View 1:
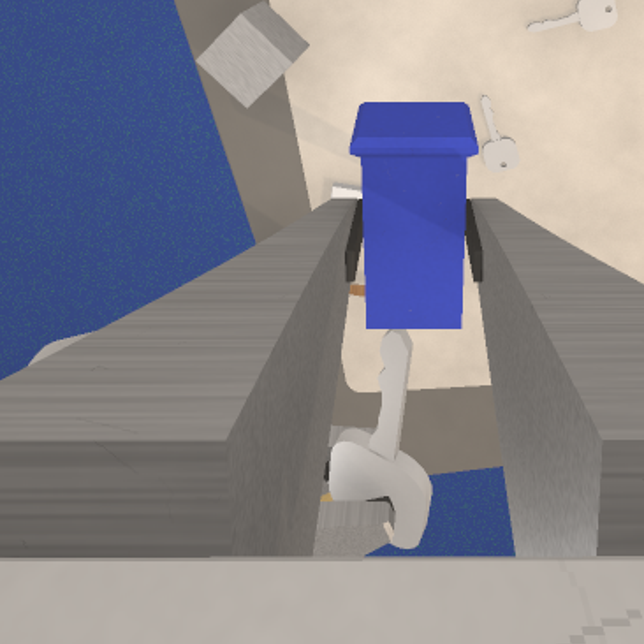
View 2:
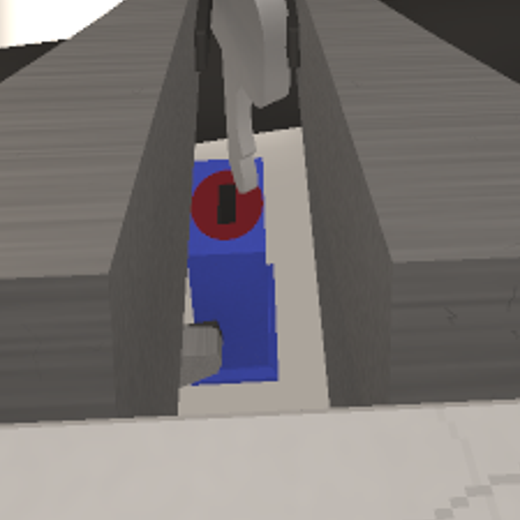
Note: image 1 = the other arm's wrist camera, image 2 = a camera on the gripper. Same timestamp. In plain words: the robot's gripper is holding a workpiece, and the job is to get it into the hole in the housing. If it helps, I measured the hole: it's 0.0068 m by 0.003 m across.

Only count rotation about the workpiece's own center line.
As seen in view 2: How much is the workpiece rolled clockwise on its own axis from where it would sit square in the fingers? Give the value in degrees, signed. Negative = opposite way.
-25
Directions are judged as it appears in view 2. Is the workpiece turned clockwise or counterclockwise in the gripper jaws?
counterclockwise
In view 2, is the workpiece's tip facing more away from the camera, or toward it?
away
